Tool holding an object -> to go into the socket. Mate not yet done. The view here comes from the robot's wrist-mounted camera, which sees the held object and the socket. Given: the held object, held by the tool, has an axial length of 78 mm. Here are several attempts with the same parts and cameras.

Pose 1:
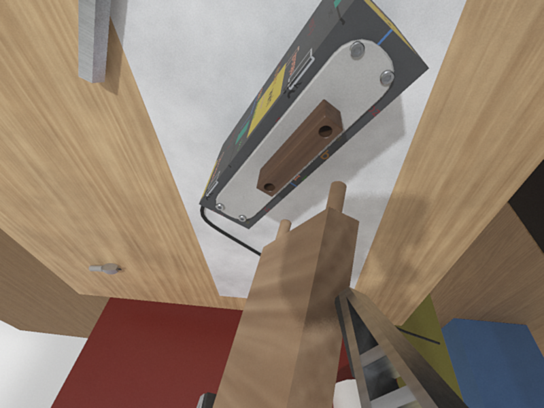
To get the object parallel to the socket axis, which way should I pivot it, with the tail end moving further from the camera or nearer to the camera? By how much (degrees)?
14.8° nearer

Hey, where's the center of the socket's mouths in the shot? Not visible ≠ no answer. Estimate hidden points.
[294, 162]

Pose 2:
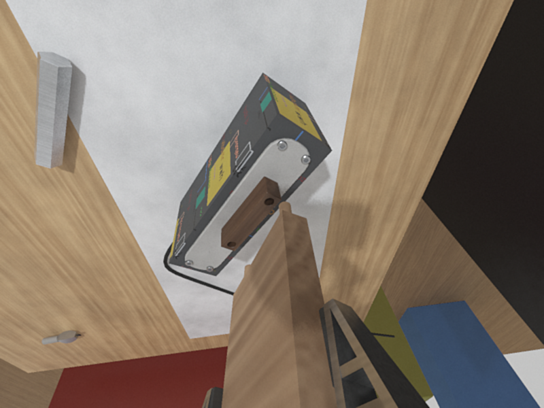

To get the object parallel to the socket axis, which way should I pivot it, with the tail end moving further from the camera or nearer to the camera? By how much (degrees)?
6.6° further

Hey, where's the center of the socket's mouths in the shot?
[249, 224]

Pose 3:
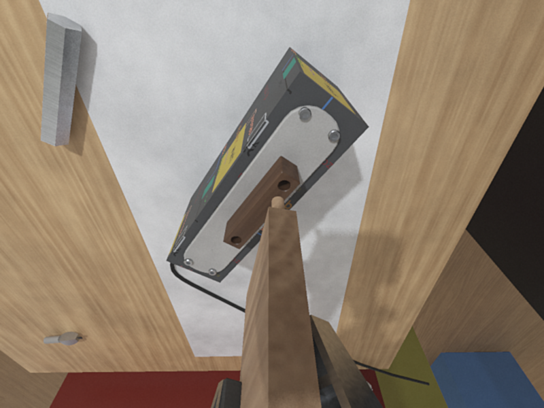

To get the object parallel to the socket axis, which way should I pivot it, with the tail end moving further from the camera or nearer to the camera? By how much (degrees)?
0.0°

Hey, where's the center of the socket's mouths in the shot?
[258, 215]

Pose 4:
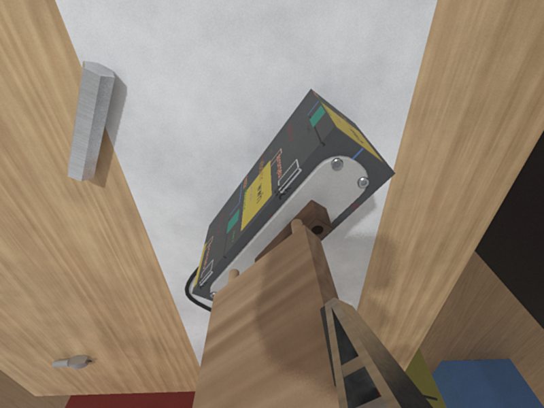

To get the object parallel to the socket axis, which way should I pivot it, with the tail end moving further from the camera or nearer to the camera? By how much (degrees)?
5.8° further

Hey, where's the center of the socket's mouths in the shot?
[290, 256]

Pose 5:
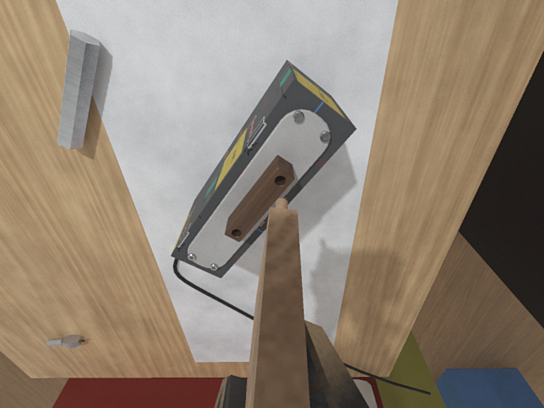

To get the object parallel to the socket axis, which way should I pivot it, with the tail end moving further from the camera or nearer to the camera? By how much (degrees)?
0.1° further

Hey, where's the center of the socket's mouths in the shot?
[256, 209]

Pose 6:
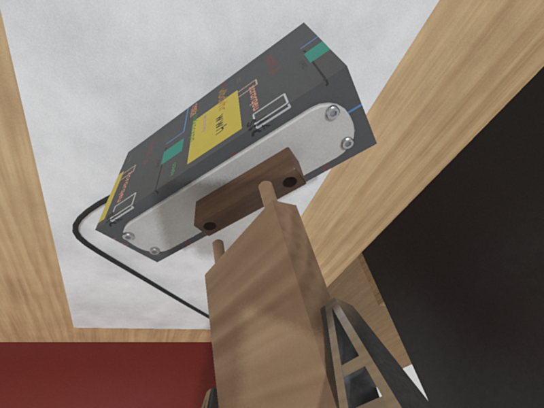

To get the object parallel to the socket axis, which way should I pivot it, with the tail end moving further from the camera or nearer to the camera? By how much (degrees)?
9.2° nearer

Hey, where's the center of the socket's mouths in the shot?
[247, 205]

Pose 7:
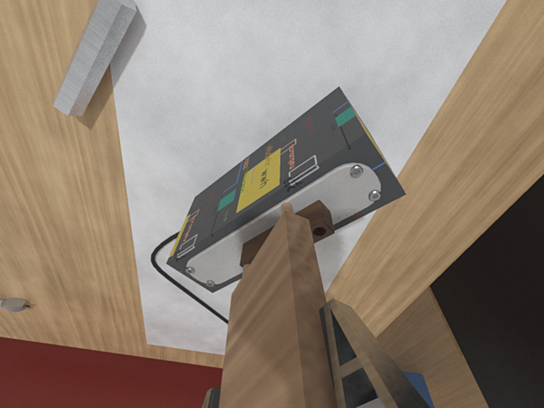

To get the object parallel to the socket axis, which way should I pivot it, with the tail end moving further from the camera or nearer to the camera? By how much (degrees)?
2.9° further

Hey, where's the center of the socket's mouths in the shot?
[283, 250]

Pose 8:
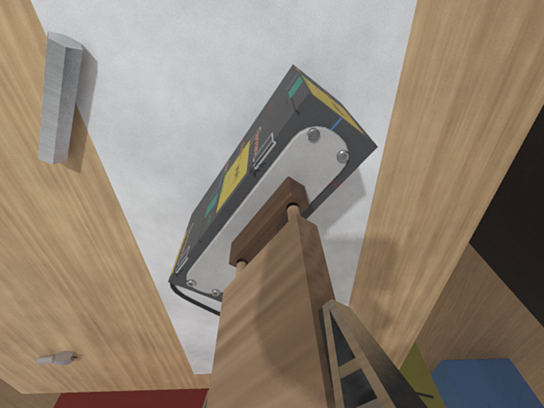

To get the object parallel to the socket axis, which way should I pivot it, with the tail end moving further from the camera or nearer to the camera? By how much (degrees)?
0.0°

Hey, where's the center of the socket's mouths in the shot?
[265, 237]
